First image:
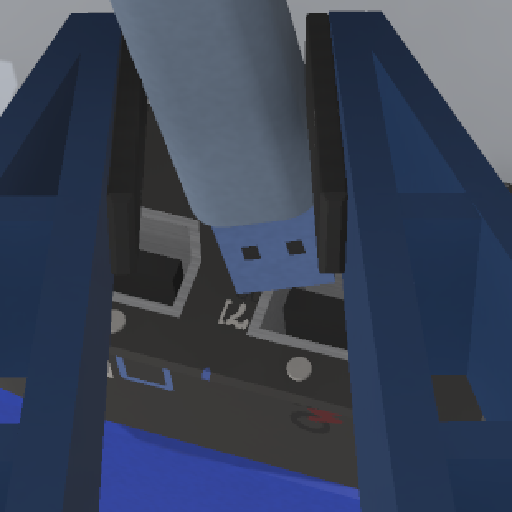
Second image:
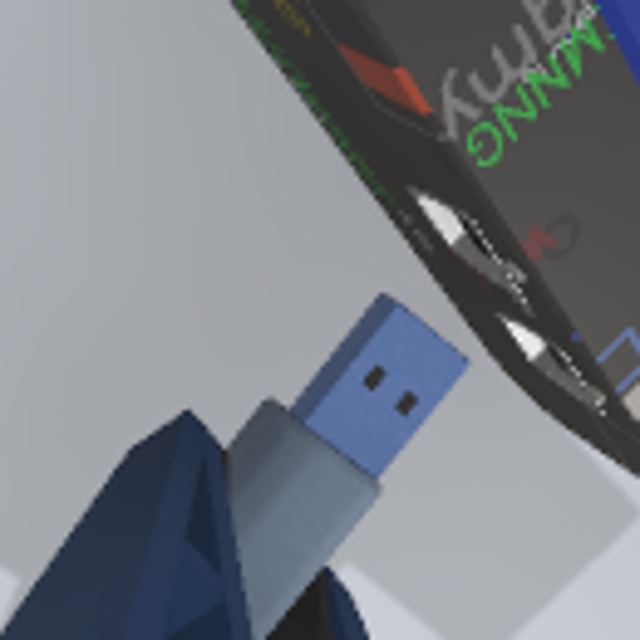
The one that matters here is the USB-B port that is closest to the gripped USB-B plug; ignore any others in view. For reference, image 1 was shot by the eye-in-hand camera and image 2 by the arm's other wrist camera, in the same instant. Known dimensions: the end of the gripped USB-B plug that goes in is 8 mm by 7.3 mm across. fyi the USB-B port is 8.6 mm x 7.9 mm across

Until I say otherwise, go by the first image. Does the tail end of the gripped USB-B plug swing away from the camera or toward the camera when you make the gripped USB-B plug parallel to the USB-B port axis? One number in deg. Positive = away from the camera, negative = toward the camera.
-3
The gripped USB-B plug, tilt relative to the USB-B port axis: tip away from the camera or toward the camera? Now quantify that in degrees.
3 deg toward
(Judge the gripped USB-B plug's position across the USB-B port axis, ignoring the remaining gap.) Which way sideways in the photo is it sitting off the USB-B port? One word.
left
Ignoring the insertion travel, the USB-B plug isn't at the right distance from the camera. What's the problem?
It's too far from the camera.
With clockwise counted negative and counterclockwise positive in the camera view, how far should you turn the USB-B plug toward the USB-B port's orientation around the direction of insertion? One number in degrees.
-19°
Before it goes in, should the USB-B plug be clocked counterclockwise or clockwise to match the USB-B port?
clockwise
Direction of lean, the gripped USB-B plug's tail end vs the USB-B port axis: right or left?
Left
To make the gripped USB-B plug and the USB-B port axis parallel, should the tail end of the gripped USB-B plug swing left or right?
Right
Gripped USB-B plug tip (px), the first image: (285, 252)
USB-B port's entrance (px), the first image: (322, 301)
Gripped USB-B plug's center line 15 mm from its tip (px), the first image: (248, 140)
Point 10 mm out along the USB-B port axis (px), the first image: (318, 236)
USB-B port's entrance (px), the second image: (462, 238)
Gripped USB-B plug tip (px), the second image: (420, 322)
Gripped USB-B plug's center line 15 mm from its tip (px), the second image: (302, 470)
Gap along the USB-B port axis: 6.7 mm
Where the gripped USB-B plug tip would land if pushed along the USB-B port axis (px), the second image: (479, 261)
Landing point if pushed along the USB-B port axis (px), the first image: (289, 295)
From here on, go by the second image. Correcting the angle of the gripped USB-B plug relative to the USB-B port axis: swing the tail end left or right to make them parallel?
Left
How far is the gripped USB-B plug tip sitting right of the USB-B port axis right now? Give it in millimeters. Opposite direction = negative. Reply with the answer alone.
+2.2
